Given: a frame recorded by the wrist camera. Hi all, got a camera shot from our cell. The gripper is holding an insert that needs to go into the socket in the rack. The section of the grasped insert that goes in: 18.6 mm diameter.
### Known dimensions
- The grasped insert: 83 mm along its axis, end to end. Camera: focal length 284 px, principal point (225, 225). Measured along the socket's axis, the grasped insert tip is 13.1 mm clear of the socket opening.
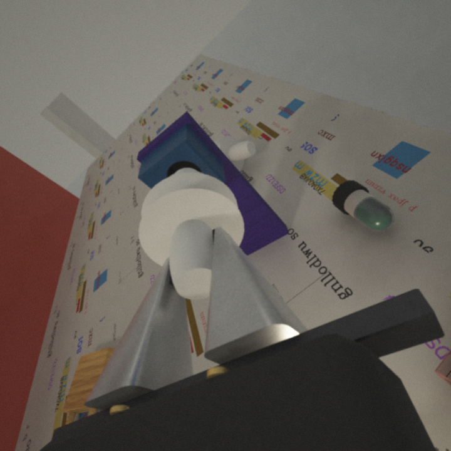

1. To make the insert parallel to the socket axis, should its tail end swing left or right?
Left
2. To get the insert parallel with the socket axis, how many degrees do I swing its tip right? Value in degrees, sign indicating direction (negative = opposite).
3
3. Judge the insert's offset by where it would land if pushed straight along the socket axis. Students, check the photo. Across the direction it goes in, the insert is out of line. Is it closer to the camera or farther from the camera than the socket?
Closer
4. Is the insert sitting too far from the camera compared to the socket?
No
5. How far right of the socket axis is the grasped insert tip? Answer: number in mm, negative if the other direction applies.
2
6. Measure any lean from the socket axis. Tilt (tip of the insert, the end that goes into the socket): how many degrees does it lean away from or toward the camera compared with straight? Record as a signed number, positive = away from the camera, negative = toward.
7°
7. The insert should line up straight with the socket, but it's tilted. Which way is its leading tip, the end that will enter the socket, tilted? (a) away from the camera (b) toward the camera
a
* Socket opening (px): (184, 176)
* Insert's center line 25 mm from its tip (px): (189, 203)
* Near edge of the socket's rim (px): (184, 162)
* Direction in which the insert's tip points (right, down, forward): [-0.16, -0.59, 0.80]
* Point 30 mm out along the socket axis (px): (183, 205)
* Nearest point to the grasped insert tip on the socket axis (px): (184, 188)
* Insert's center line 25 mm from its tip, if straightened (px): (186, 208)
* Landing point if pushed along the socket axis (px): (187, 169)
